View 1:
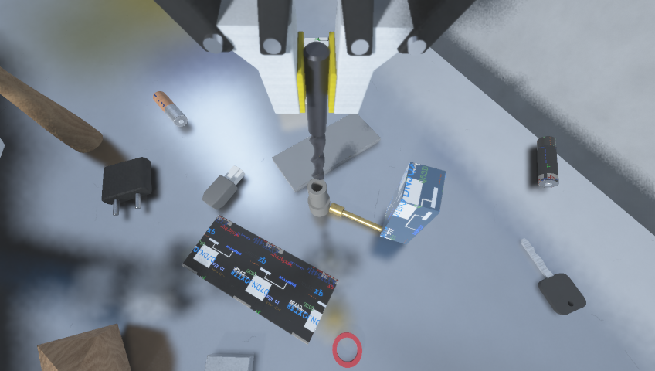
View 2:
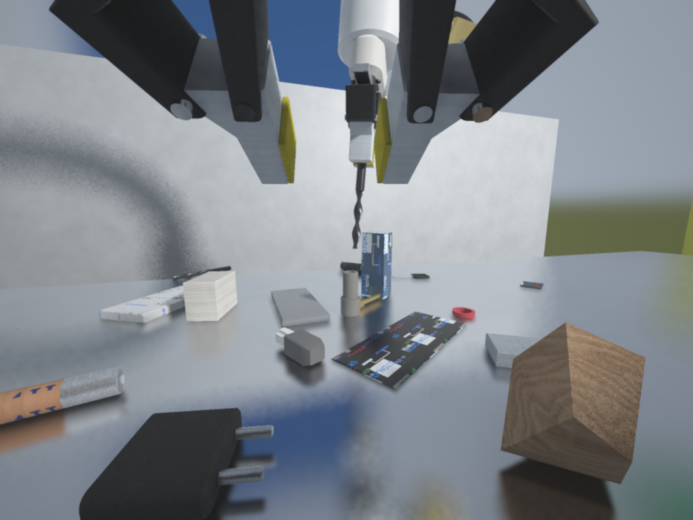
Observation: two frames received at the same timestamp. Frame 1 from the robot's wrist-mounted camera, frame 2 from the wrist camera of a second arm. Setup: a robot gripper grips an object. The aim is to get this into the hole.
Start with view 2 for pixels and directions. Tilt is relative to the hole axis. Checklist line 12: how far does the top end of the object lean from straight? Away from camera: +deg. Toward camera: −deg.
2.3°

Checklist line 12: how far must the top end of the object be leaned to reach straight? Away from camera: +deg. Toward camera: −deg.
-2.3°

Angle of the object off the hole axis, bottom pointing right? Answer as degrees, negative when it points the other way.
-4.6

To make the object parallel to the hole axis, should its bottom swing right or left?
Right

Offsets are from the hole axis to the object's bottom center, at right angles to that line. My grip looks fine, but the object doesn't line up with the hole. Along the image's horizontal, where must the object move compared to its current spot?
To the left of it.

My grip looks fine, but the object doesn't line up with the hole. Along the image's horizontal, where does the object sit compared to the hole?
To the right of it.
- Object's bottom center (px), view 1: (317, 176)
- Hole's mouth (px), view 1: (316, 186)
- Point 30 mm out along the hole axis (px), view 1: (314, 166)
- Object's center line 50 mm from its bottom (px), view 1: (317, 135)
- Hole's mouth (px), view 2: (350, 271)
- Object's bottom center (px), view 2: (355, 248)
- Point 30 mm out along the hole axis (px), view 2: (350, 241)
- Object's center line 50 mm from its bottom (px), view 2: (359, 196)
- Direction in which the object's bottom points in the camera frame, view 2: [-0.08, 0.99, 0.12]
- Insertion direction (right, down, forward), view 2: [0.00, 0.99, 0.16]
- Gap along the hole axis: 22.9 mm
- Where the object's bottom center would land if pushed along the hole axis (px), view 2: (355, 271)
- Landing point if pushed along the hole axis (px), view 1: (319, 191)

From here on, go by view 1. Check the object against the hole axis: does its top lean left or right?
Right

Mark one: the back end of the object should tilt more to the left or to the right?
left
